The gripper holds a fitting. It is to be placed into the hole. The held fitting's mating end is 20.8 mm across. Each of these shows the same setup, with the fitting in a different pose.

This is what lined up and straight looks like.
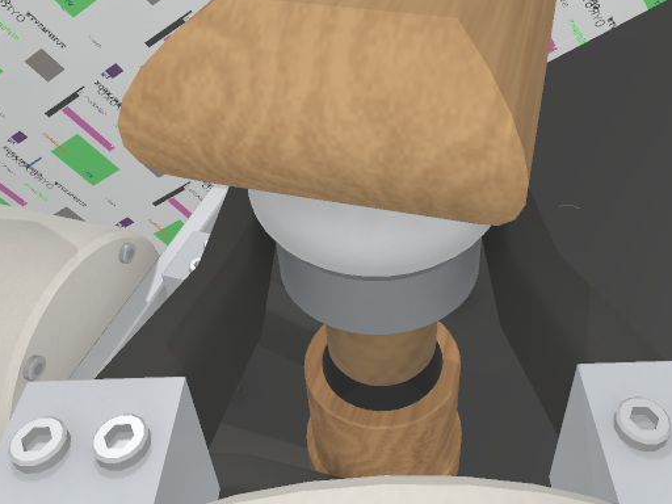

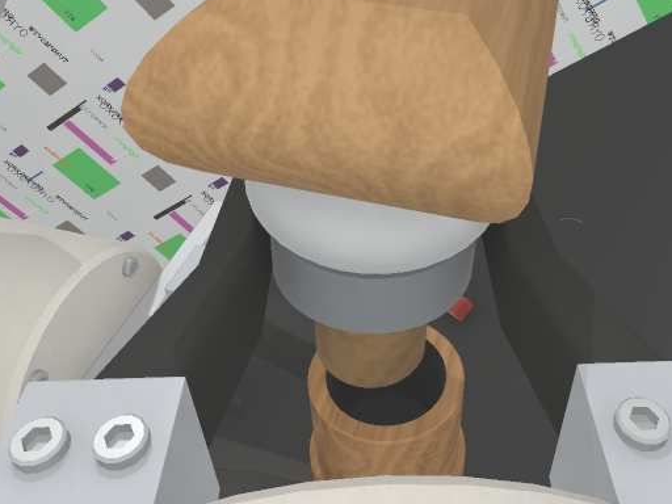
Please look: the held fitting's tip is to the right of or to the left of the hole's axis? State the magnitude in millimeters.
2.8 mm left

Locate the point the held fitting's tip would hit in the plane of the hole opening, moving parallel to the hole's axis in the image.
(371, 368)

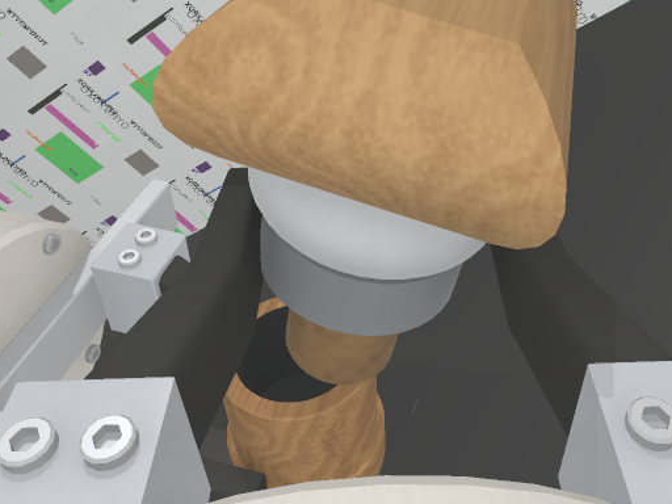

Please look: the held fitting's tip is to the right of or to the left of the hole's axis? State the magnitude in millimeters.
8.4 mm right

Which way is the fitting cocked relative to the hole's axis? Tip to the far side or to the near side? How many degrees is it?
2° to the far side

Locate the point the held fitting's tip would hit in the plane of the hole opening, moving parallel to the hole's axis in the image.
(339, 348)

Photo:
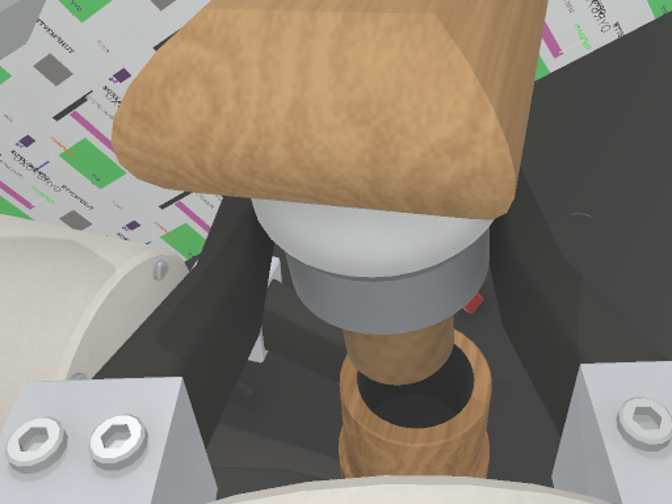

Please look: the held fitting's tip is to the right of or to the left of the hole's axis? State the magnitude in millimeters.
3.1 mm left

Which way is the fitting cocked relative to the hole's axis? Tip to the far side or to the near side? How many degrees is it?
0°

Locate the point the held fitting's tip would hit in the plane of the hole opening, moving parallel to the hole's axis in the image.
(400, 376)

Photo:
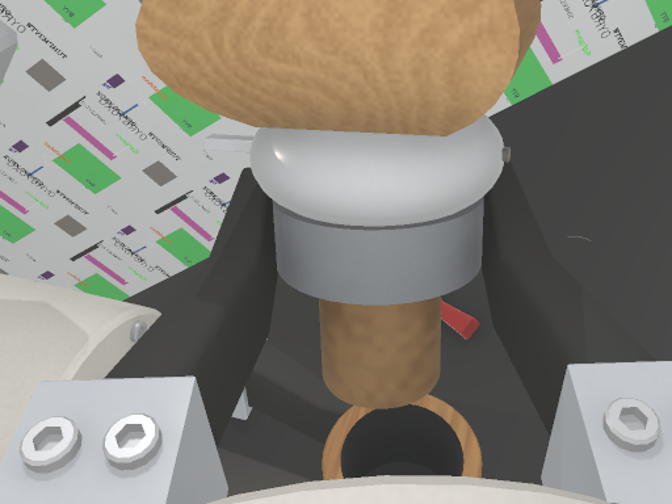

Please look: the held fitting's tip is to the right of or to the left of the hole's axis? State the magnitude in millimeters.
3.6 mm left

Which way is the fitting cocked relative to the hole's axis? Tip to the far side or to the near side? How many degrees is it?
21° to the near side

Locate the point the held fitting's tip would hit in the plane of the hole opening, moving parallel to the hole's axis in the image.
(383, 439)

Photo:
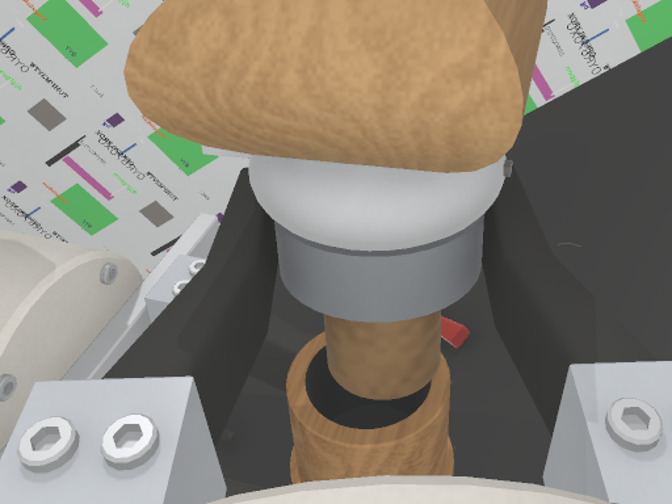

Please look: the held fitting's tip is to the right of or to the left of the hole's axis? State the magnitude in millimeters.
3.0 mm right

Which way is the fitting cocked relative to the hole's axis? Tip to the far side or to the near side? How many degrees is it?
5° to the near side

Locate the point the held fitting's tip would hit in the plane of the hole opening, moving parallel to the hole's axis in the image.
(384, 374)

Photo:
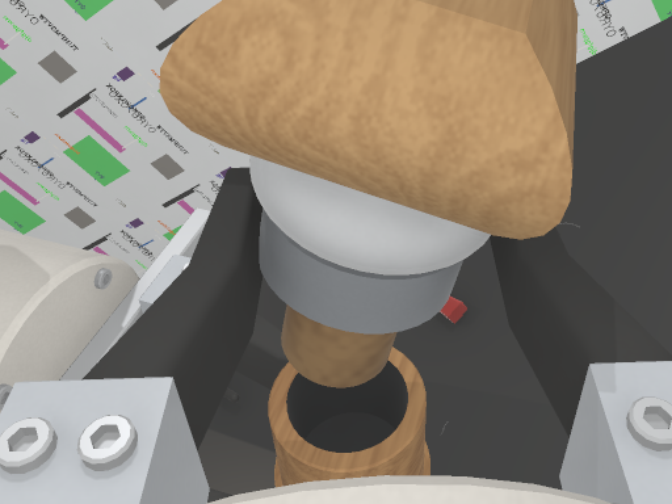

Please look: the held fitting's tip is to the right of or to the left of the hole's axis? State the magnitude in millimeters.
1.5 mm left

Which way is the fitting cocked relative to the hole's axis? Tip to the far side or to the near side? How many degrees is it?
0°

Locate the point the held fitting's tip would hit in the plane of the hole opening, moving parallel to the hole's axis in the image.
(338, 378)

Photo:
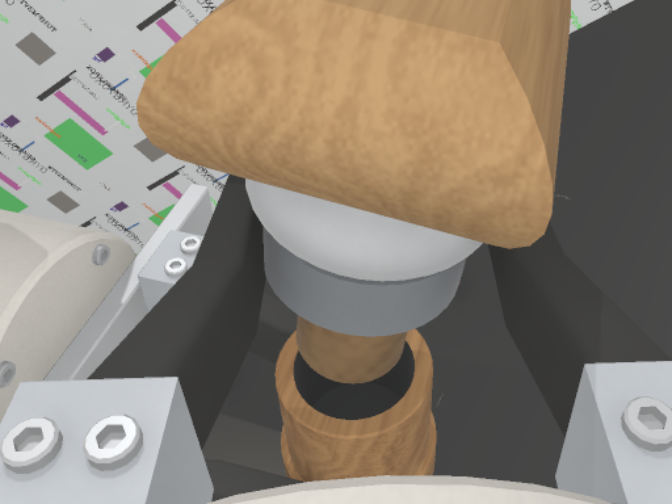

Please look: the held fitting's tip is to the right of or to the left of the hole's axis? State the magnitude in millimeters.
0.5 mm left

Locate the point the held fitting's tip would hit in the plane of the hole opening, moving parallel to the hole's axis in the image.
(351, 356)
